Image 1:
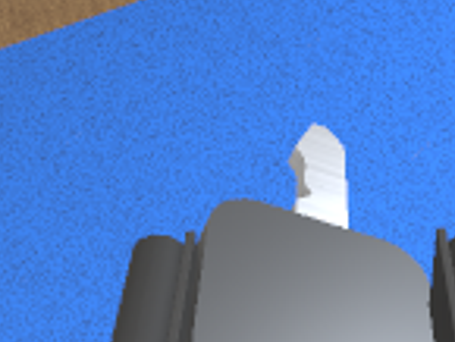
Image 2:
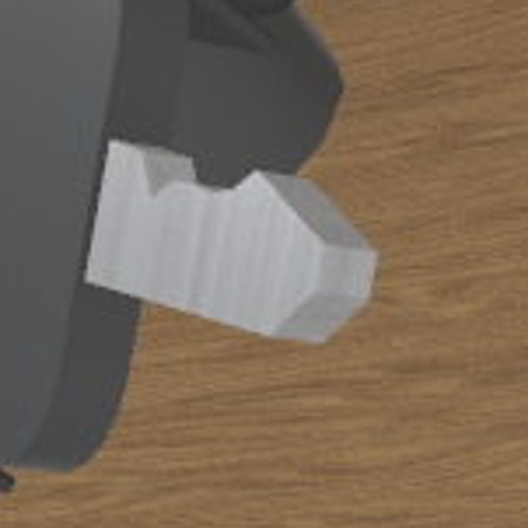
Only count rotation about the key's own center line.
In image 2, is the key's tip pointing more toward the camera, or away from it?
Toward

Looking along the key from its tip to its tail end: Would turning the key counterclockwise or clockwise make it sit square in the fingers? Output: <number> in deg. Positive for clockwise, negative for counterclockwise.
24

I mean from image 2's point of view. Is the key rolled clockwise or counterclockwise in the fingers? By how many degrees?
Counterclockwise, 24°
